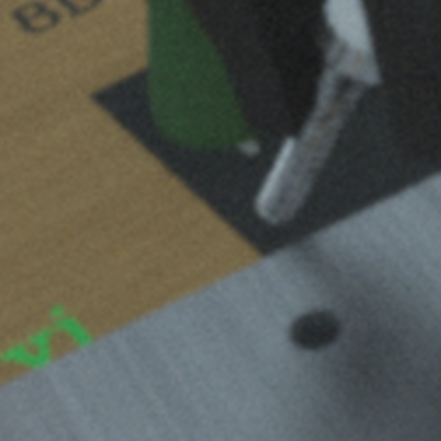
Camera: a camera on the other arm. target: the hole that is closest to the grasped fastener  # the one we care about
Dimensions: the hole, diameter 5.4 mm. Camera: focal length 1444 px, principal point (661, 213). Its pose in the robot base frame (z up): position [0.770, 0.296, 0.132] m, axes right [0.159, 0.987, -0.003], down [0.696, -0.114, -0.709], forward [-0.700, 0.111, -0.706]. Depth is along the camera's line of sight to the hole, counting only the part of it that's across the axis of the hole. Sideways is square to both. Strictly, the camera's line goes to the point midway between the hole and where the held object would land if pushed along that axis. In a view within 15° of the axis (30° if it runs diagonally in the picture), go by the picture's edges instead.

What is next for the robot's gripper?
Tilt the grasped fastener's top 27° to the left and 13° further from the camera, pivoting on its tip. Move the grasped fastener 0.8 mm to the right and 17.3 mm nearer to the camera. Then guide it straight in.
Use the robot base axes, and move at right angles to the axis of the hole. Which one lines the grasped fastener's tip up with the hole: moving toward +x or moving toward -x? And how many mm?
+x, 16.8 mm
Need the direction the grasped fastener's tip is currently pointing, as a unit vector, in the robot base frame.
[-0.11, -0.48, -0.87]
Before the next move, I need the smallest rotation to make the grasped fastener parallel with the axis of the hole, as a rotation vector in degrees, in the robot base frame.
[29, -7, 0]
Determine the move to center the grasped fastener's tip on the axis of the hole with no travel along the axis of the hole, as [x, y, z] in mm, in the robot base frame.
[16.8, 4.3, 0.0]
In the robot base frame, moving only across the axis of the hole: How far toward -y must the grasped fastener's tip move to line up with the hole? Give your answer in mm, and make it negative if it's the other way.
-4.3
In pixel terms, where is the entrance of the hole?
(315, 329)
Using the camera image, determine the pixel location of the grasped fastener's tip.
(274, 209)
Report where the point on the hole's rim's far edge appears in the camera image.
(310, 311)
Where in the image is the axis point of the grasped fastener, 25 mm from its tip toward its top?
(356, 56)
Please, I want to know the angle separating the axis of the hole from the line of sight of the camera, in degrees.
42°
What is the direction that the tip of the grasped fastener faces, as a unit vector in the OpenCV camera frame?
[-0.49, 0.60, 0.64]
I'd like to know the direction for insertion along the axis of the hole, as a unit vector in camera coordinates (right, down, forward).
[0.00, 0.71, 0.71]
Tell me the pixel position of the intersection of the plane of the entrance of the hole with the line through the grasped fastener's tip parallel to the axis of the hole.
(276, 218)
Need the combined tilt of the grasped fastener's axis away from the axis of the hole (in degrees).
29°
